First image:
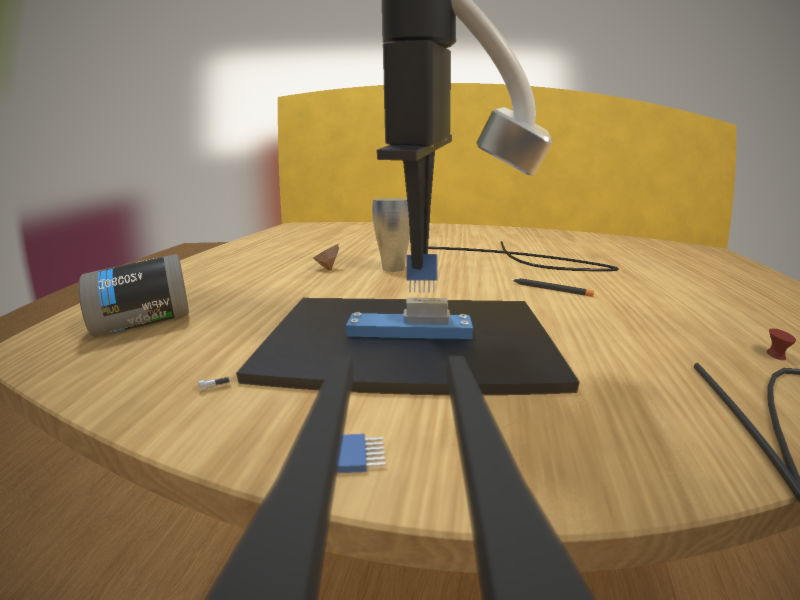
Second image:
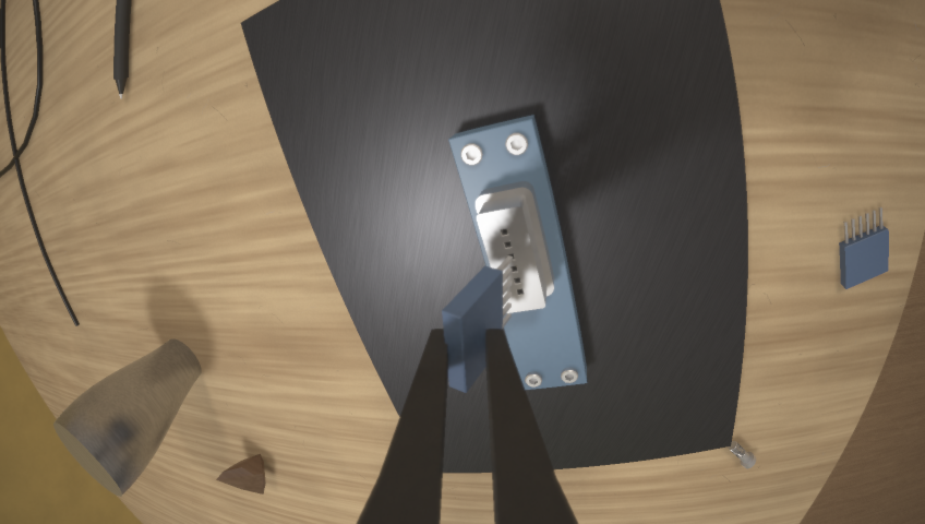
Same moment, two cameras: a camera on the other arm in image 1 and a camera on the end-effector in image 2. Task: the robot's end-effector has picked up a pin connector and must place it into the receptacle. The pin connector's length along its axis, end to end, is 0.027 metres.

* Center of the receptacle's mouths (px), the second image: (512, 263)
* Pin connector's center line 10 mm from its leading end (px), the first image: (421, 278)
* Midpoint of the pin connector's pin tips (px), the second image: (510, 287)
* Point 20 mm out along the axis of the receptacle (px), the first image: (427, 273)
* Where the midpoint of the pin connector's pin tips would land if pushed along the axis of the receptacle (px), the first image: (421, 299)
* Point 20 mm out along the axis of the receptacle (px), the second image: (502, 304)
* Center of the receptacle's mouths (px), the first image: (427, 300)
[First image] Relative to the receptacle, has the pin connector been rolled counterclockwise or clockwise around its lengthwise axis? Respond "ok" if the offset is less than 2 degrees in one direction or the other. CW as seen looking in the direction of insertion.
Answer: Clockwise
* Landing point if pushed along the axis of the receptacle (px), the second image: (512, 276)
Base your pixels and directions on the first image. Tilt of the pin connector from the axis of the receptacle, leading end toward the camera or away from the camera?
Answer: Toward
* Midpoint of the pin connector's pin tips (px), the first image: (421, 292)
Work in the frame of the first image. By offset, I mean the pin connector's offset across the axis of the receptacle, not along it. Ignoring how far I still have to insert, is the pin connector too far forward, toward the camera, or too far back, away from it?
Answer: It's too far back.
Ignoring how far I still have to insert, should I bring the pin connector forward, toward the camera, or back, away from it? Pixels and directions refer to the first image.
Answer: I should bring it forward.
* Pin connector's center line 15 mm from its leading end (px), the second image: (481, 322)
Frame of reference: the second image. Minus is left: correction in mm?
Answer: -0.8 mm
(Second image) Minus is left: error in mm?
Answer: 0.8 mm
